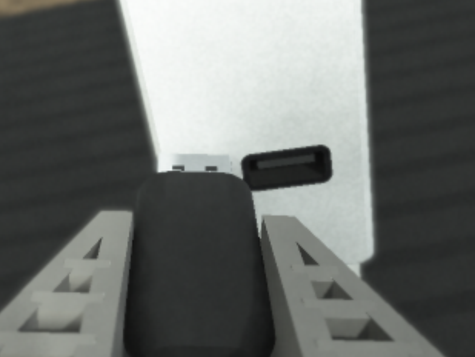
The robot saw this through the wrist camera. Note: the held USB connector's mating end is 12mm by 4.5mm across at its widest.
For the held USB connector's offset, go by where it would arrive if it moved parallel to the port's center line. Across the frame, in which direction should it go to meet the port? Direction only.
right

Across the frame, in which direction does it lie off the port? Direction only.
left

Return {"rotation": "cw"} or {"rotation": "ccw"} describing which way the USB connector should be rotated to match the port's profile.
{"rotation": "ccw"}

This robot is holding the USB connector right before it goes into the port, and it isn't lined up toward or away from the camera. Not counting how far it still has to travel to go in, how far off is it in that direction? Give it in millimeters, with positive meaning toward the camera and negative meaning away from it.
+3 mm

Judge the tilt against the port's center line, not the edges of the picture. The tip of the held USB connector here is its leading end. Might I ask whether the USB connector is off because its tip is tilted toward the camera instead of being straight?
No

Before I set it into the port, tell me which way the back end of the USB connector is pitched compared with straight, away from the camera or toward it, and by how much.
Toward the camera by 6°

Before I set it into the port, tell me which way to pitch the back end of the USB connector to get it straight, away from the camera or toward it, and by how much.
Away from the camera by 6°

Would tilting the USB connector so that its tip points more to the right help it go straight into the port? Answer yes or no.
yes

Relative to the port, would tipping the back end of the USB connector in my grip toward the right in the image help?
No
